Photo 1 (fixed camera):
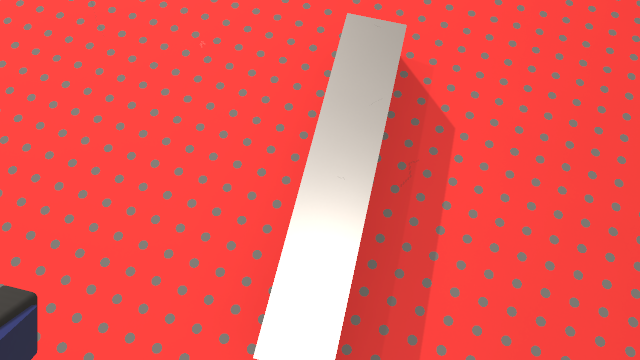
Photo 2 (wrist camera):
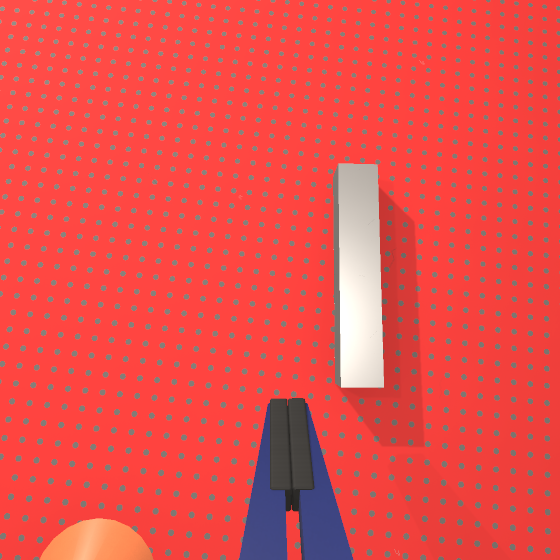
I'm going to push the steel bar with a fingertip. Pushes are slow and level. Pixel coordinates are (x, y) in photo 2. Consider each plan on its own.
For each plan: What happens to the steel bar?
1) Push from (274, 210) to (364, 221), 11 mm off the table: It slides, and turns clockwise by about 20° (seen from above).
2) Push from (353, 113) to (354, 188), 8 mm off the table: It slides along with almost no turn.
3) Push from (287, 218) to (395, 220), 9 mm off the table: It slides, and turns clockwise by about 40° (seen from above).
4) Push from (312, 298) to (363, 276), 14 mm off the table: It slides, and turns counterclockwise by about 15° (seen from above).
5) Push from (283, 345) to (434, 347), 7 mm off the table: It slides, and turns counterclockwise by about 45° (seen from above).
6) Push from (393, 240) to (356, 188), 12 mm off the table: It slides, and turns counterclockwise by about 15° (seen from above).
